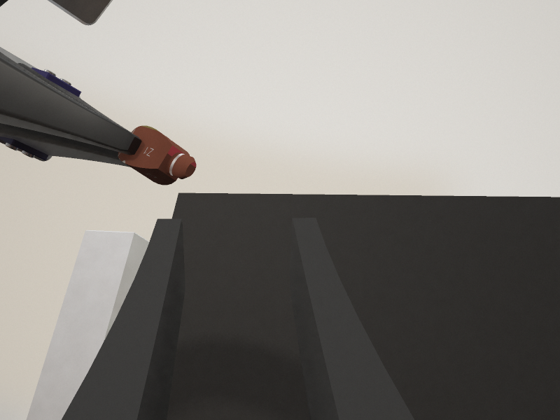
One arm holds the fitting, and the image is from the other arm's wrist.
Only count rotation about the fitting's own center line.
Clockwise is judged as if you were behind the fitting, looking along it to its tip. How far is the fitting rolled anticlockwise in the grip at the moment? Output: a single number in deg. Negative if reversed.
5.5
